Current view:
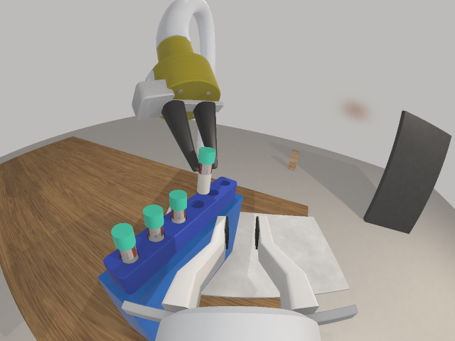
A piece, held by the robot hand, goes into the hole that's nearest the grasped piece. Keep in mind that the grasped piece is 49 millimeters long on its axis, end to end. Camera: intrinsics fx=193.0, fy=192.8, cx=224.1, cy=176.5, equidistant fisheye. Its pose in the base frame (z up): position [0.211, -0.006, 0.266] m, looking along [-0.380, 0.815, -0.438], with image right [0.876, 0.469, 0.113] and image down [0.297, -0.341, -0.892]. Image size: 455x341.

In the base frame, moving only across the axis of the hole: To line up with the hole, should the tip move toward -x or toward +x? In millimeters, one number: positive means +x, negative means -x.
-1.4
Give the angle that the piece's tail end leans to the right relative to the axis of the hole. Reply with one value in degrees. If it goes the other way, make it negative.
1
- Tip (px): [203, 191]
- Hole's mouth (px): [197, 203]
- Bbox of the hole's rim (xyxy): [189, 199, 204, 207]
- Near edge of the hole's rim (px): [196, 207]
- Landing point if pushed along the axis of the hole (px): [202, 200]
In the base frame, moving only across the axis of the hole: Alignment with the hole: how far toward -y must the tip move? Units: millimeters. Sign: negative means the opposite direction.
8.8
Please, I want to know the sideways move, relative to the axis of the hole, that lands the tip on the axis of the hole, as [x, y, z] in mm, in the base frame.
[-1.4, -8.8, 0.0]
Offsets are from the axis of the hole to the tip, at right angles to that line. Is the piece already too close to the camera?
No
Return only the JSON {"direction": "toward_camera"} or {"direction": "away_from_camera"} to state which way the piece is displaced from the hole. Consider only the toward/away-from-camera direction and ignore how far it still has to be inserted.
{"direction": "away_from_camera"}
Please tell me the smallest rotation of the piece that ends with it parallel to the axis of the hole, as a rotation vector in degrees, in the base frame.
[0, -2, 0]
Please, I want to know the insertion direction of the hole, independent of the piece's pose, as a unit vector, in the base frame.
[0.00, 0.00, -1.00]
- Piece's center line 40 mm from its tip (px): [206, 157]
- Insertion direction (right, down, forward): [-0.11, 0.89, 0.44]
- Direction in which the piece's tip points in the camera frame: [-0.14, 0.88, 0.45]
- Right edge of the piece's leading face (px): [208, 192]
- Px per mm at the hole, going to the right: 0.9
